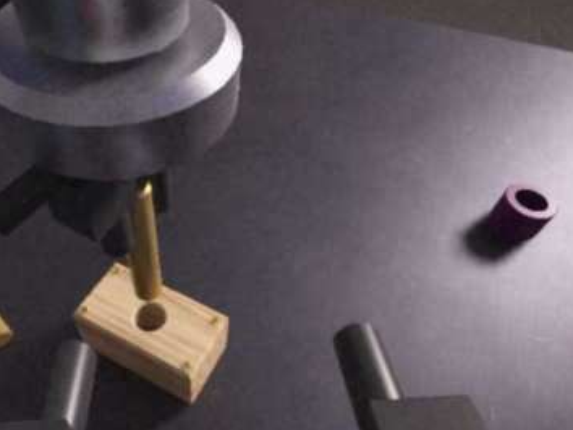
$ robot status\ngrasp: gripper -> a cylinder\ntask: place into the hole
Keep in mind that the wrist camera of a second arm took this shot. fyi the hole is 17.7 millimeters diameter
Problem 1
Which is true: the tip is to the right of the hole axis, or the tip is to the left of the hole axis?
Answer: Right

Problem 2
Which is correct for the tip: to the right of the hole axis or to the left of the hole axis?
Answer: Right

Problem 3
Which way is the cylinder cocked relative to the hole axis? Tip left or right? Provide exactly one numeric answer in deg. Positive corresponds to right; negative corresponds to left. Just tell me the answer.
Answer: 0.0

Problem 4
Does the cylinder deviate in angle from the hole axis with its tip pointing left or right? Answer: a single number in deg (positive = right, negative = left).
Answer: 0.0

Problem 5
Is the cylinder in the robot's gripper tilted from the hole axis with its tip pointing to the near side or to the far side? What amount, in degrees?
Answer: 0.0 deg

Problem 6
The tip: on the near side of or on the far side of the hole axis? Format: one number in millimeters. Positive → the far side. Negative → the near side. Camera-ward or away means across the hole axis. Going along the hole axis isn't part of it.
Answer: -1.8

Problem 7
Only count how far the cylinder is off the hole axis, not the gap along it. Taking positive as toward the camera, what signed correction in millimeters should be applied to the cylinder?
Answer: -1.8 mm

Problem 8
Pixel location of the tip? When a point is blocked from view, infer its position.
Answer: (148, 290)

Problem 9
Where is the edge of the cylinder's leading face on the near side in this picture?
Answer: (149, 300)

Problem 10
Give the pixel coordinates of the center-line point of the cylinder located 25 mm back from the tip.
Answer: (143, 260)

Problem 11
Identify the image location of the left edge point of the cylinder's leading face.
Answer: (136, 292)

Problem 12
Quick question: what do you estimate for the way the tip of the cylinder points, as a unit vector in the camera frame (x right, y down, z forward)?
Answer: [-0.01, 0.60, 0.80]

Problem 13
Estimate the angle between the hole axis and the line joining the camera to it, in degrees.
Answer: 29.8

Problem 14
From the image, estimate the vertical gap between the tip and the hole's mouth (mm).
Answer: 29.3

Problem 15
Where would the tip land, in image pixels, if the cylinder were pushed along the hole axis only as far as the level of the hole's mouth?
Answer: (152, 319)

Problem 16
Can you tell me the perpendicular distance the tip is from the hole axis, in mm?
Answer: 2.3
